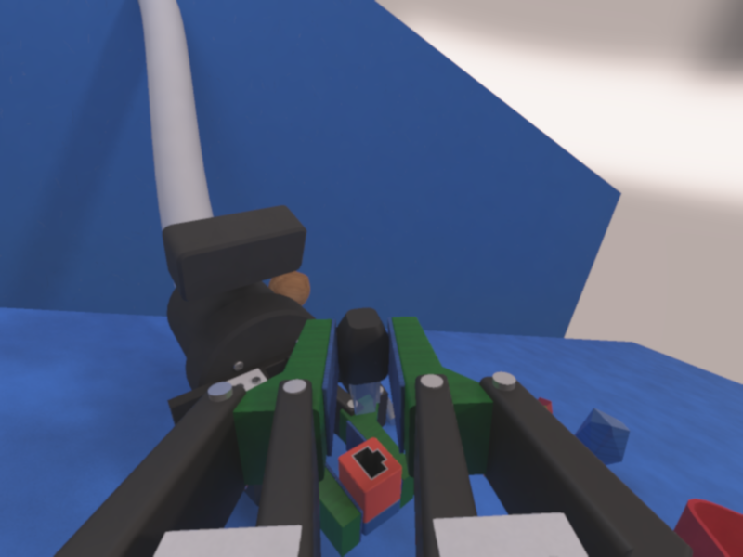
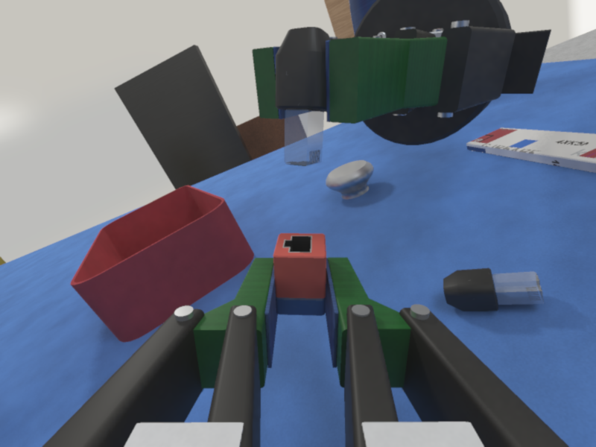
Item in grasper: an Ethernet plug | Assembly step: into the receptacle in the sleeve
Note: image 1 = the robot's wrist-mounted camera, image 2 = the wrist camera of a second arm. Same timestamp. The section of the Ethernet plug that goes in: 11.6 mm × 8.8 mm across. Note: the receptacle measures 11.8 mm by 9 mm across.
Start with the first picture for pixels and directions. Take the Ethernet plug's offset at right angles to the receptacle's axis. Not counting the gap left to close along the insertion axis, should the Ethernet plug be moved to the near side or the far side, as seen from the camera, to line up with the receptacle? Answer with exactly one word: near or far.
near

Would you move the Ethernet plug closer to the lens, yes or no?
Yes

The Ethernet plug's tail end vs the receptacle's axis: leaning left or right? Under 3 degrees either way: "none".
none

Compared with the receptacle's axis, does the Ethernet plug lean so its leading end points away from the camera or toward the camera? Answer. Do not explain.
away

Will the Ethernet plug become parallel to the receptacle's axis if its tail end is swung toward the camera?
no

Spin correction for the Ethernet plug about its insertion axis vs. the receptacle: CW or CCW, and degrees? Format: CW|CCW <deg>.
CCW 23
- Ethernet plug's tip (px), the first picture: (362, 400)
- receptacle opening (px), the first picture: (369, 462)
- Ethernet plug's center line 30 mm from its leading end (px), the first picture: (362, 328)
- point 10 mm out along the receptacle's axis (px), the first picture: (369, 442)
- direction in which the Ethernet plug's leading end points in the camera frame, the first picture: [-0.02, 0.87, 0.49]
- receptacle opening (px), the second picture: (300, 243)
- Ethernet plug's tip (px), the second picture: (304, 163)
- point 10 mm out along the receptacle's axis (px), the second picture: (300, 216)
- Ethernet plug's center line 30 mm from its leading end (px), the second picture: (308, 50)
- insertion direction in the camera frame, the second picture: [0.02, 0.92, 0.39]
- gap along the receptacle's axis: 28.2 mm
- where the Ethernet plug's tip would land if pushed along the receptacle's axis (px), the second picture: (305, 246)
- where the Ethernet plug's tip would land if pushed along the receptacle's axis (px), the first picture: (362, 460)

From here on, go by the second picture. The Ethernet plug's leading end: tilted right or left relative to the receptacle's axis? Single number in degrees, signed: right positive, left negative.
-2
